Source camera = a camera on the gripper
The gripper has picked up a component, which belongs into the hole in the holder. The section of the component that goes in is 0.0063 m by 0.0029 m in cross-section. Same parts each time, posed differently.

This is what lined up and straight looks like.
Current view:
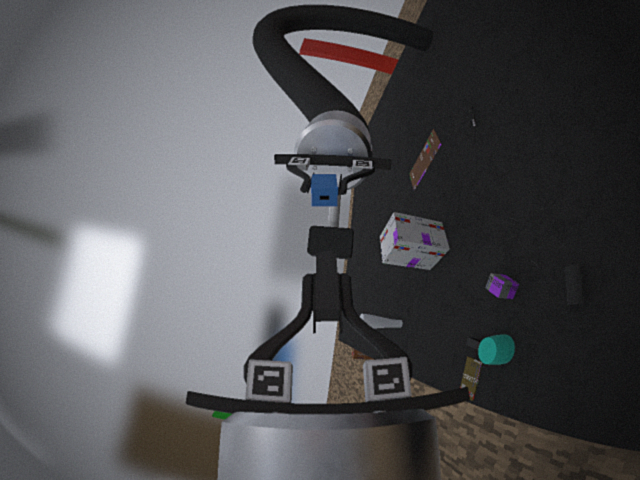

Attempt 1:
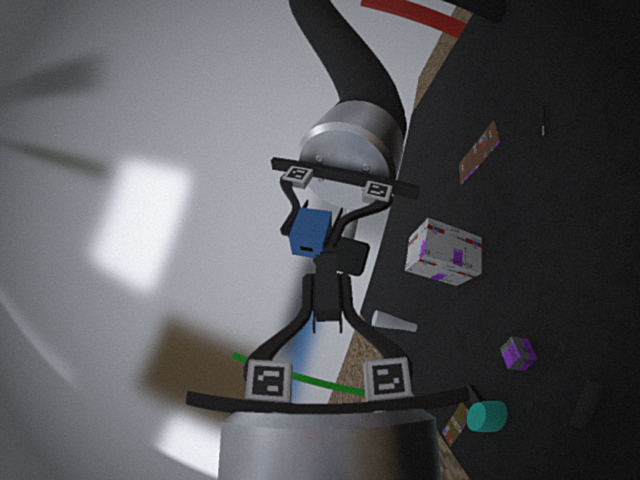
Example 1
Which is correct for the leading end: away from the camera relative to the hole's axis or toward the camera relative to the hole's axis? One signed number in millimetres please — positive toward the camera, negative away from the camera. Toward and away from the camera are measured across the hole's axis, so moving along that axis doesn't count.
3.1
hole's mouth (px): (306, 249)
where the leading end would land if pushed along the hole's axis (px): (326, 251)
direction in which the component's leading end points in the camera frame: [0.00, -0.63, 0.78]

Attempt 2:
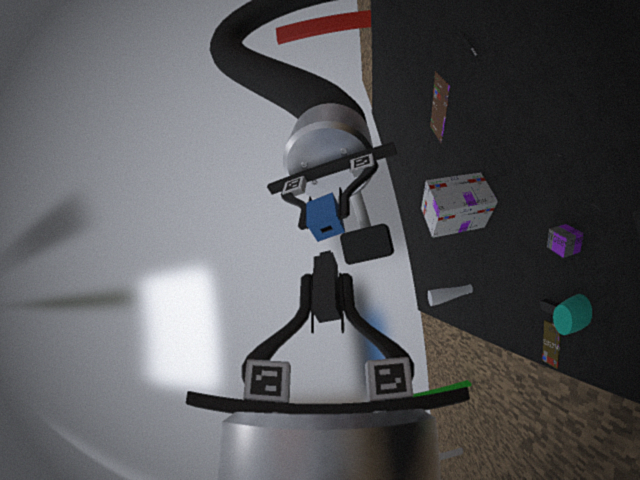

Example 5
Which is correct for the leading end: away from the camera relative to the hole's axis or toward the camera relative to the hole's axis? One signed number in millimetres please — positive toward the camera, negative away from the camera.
2.9
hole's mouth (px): (326, 229)
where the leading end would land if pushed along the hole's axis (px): (323, 225)
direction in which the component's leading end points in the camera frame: [0.00, -0.63, 0.78]

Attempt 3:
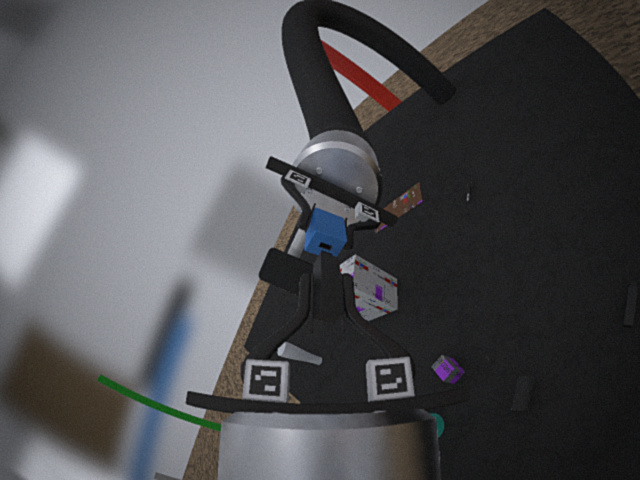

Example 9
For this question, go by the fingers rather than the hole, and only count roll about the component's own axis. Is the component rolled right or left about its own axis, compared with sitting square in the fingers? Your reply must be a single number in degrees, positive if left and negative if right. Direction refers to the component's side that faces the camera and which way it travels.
-25

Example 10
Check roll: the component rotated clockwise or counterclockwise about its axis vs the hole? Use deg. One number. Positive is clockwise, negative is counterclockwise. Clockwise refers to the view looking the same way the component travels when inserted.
0

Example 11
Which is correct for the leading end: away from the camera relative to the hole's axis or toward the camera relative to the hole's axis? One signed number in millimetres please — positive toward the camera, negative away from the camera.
0.0
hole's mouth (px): (325, 246)
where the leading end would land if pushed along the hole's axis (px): (325, 246)
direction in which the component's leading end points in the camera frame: [-0.01, -0.62, 0.79]
